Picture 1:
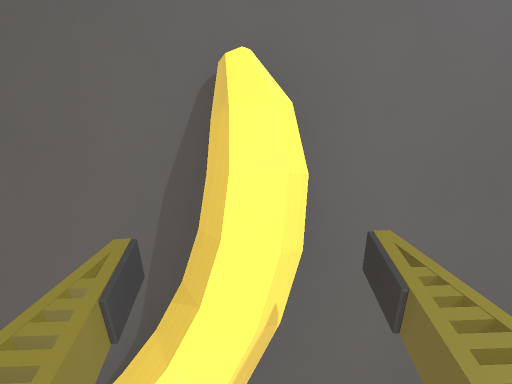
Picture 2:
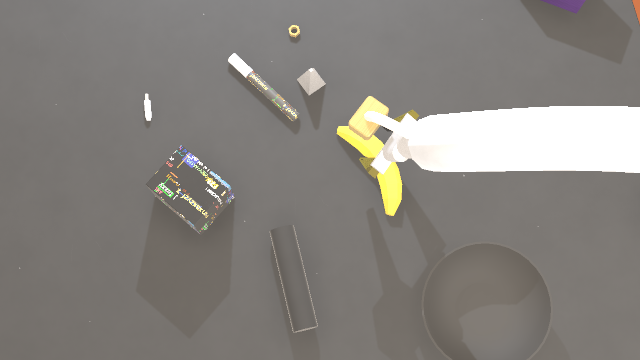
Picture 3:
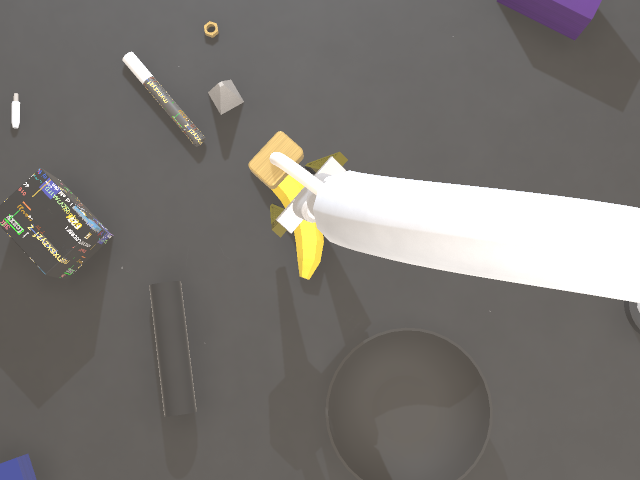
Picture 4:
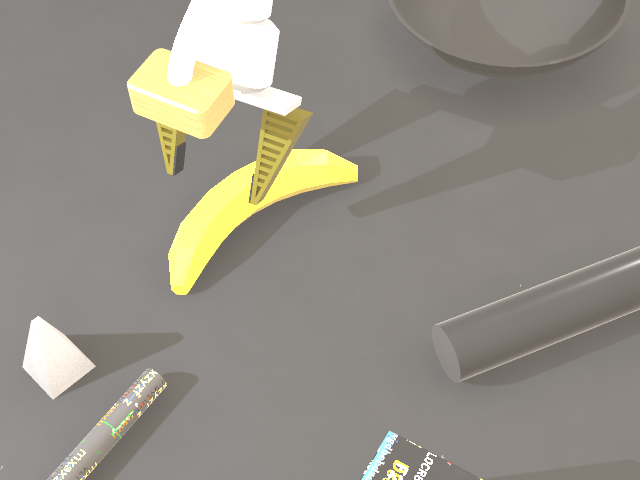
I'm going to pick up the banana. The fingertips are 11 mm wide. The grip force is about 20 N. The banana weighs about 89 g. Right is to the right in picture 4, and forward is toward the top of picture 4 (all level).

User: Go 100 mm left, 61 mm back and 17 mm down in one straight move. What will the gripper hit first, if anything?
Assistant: Nothing
